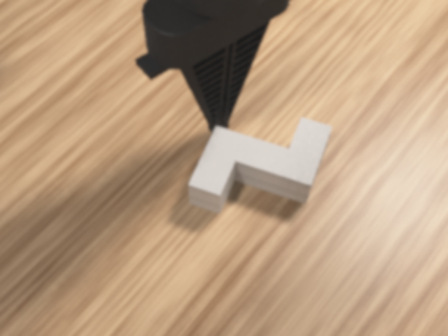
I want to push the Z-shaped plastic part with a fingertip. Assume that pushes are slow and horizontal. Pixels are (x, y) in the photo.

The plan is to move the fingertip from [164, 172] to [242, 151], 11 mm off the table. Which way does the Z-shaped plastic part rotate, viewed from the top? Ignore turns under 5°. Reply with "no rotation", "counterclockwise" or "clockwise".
clockwise
